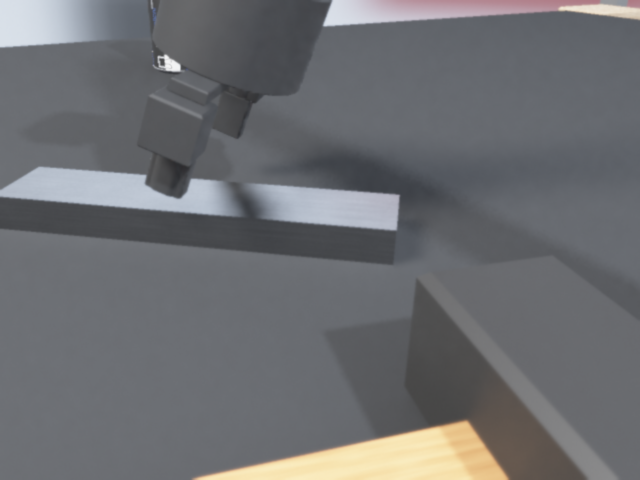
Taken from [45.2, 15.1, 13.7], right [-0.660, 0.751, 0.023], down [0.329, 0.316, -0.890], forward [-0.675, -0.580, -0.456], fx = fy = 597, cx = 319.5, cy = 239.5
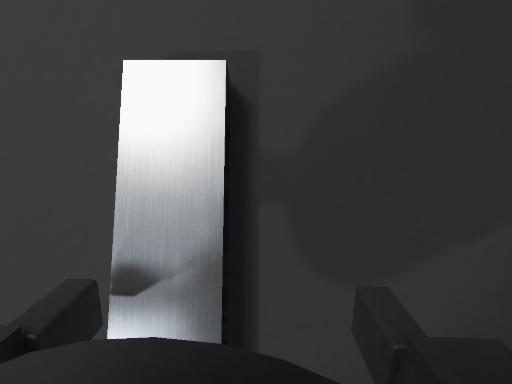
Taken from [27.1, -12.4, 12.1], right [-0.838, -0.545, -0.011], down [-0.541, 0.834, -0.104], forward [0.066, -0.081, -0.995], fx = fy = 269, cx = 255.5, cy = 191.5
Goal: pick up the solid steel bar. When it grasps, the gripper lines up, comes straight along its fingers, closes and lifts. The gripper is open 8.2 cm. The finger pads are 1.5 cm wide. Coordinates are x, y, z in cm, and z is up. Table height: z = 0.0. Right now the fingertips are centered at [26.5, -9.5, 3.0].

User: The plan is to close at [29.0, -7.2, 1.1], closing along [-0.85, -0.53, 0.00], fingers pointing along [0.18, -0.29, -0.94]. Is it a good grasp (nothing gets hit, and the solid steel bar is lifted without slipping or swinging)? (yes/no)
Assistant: yes
